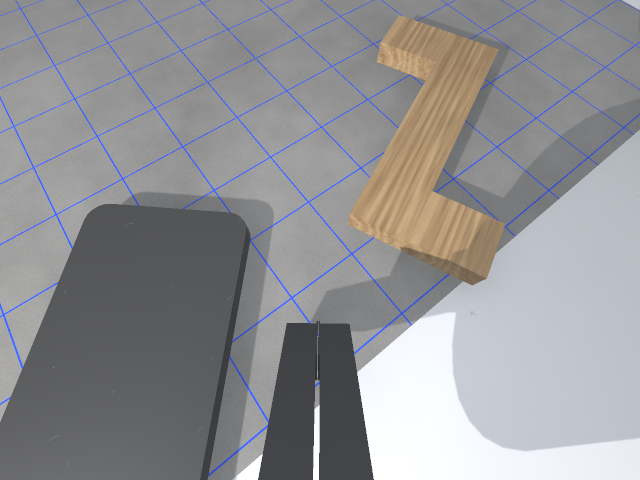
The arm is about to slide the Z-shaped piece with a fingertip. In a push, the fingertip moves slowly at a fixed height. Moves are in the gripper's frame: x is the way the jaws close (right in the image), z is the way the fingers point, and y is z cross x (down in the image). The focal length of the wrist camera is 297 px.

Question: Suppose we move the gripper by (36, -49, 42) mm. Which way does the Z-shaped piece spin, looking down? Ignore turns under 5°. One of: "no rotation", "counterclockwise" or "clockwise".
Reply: no rotation

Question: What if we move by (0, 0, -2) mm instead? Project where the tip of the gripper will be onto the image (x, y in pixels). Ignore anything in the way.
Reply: (318, 336)
